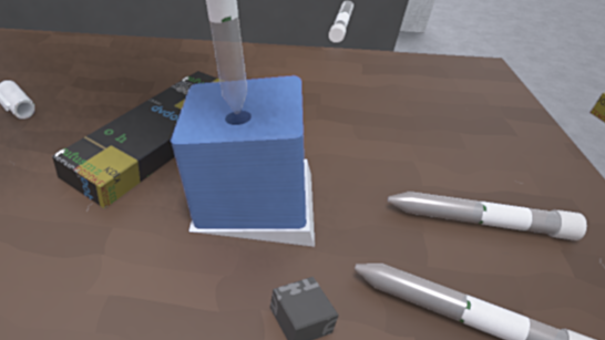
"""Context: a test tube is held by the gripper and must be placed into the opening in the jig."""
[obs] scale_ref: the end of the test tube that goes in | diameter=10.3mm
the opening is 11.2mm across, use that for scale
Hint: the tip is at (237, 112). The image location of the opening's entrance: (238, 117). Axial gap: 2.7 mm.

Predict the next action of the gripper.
It's lined up and straight, so guide it straight in.
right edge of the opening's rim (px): (251, 115)
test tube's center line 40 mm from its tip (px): (223, 17)
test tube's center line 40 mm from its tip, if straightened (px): (223, 17)
